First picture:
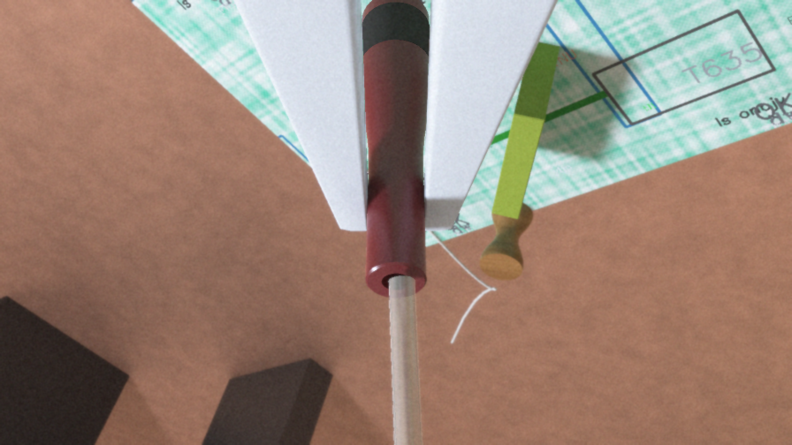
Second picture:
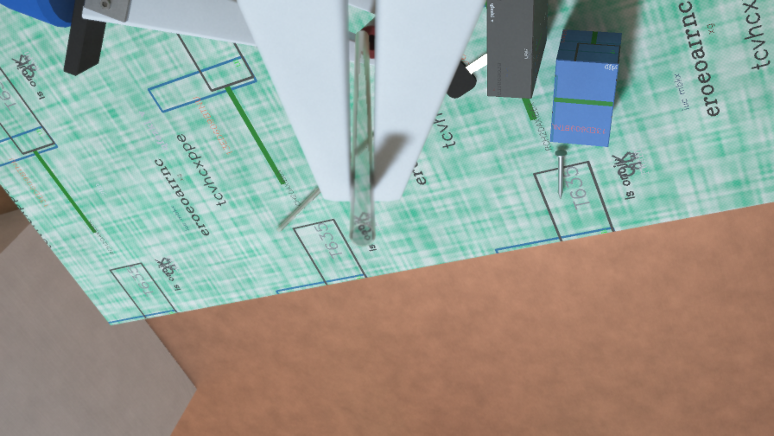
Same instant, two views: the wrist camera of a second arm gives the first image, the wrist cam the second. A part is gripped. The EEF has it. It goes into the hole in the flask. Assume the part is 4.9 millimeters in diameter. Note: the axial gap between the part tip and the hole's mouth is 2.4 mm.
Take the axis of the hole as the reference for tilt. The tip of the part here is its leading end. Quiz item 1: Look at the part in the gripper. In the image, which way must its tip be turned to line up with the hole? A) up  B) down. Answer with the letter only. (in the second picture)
B

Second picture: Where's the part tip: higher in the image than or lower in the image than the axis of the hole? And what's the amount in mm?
Higher, 2.2 mm

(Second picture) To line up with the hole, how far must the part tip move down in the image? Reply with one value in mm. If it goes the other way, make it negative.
2.2

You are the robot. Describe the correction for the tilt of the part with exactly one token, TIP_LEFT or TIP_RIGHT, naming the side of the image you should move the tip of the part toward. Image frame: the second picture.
TIP_RIGHT
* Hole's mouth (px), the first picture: (396, 281)
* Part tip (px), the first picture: (401, 281)
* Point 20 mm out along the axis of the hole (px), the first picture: (396, 374)
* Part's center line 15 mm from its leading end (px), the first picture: (404, 358)
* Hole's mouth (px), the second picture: (371, 42)
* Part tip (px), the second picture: (361, 37)
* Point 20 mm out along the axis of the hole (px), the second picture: (360, 54)
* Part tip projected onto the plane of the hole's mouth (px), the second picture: (363, 36)
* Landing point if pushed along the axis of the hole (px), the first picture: (401, 270)
